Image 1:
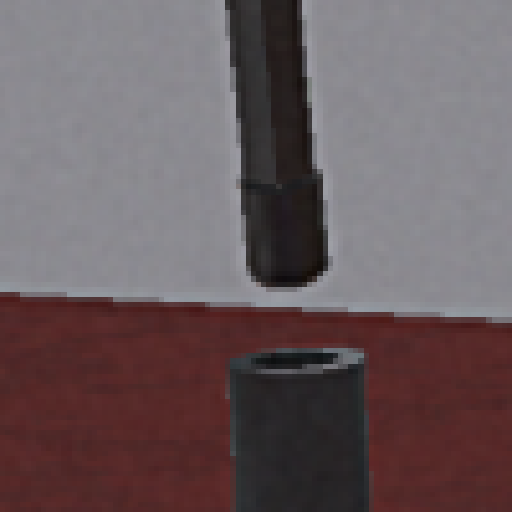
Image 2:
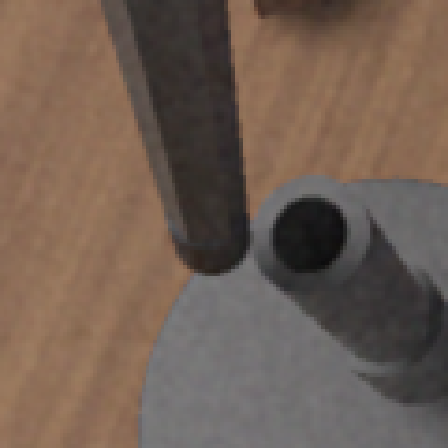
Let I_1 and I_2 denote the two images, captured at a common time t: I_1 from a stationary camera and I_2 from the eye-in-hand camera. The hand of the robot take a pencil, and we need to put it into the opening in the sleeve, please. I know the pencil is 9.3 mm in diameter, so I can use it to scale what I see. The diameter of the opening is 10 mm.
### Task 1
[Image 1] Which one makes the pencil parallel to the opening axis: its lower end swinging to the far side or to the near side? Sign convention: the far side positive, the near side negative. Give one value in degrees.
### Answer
-15.0
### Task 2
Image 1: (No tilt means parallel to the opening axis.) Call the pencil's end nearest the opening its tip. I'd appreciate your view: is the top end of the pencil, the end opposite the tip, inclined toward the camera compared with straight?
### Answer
Yes
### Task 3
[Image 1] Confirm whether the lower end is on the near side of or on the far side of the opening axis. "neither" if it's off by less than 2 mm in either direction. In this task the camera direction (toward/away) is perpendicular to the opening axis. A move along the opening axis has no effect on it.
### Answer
Far side
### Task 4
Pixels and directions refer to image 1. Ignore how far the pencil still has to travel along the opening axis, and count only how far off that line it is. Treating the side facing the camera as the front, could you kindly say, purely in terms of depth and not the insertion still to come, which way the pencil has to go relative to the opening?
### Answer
Toward the front
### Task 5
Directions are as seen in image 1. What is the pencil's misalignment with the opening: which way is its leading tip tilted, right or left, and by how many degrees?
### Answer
Right, 2.5 degrees
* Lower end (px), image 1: (289, 276)
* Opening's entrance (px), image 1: (296, 359)
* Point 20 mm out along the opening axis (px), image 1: (288, 182)
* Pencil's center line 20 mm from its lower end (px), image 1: (274, 113)
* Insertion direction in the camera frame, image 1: [0.04, 1.00, 0.07]
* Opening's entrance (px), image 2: (309, 234)
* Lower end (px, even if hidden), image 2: (212, 240)
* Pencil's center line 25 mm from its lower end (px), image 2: (198, 168)
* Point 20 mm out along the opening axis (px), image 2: (263, 183)
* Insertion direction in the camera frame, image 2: [0.26, 0.22, 0.94]
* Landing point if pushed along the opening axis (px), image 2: (232, 257)
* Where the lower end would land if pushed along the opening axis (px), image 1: (292, 344)
